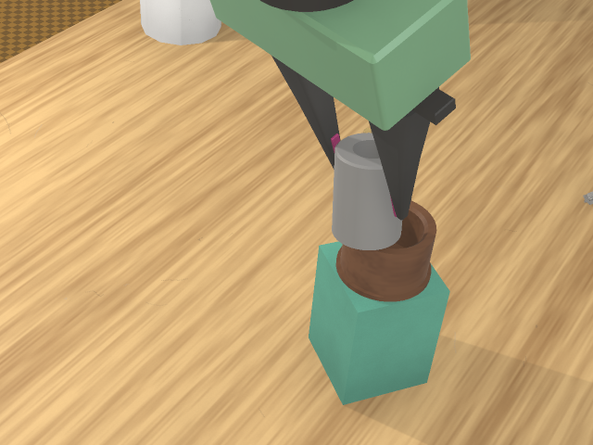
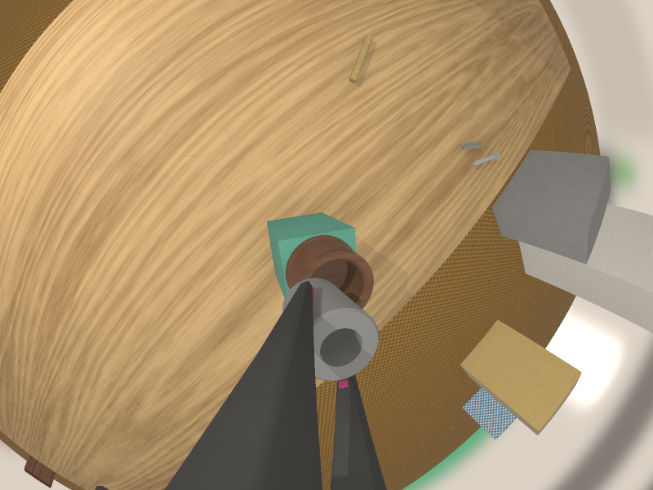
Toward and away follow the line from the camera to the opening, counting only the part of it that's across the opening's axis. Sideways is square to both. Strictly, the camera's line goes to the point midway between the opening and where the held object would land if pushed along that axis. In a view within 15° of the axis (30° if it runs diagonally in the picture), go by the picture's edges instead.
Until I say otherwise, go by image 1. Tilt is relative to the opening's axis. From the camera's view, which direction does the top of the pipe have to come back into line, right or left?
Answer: Right
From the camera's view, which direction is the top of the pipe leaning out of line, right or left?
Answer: Left
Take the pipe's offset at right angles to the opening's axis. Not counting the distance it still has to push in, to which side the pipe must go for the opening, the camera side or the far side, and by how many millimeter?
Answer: To the far side, 13.0 mm.
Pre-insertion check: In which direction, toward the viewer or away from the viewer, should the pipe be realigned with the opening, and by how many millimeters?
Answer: Away from the viewer, 13.0 mm
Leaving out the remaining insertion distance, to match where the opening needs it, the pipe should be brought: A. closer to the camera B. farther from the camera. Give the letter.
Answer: B
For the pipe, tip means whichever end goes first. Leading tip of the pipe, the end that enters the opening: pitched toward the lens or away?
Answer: Toward the lens
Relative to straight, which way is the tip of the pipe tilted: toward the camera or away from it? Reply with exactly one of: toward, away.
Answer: toward
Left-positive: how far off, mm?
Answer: 11.6 mm
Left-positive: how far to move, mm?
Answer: -11.6 mm
